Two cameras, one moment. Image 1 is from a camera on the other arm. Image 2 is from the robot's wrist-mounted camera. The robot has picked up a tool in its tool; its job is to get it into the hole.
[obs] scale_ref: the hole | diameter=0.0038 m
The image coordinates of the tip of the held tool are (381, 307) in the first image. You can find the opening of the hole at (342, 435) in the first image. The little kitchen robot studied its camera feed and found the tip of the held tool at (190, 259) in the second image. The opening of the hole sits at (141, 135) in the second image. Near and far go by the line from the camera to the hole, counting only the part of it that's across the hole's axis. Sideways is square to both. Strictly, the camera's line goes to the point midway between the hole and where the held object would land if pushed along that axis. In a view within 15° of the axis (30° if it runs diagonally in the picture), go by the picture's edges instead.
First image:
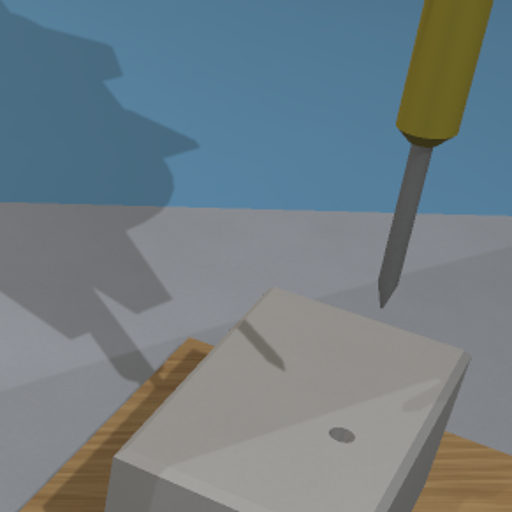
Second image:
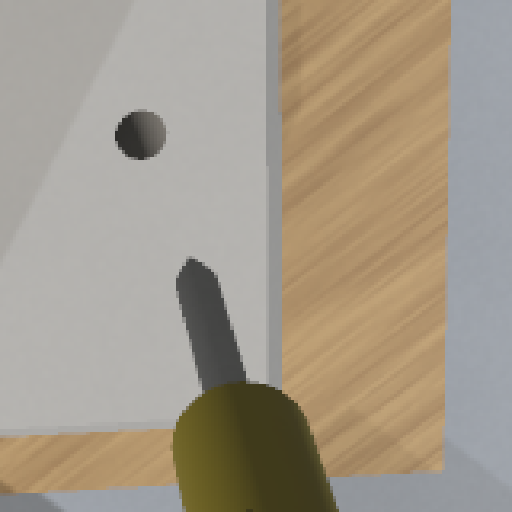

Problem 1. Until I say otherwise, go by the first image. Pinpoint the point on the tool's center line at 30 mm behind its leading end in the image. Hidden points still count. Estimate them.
(434, 96)

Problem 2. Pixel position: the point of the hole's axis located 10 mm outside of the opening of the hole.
(358, 380)

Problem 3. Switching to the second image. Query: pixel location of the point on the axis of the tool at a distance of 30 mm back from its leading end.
(251, 480)

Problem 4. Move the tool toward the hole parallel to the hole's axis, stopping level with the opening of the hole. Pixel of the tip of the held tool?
(145, 144)

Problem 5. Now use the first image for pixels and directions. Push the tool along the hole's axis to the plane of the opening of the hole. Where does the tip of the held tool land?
(342, 438)

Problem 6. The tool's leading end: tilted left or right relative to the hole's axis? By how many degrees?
Right, 2.3°

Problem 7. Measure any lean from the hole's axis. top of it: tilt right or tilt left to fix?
right

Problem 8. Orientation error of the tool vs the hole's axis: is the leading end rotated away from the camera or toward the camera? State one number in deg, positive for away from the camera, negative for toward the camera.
0.0

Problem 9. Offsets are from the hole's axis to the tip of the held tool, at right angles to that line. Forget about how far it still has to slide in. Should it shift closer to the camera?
No

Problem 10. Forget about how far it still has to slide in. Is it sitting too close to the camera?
Yes
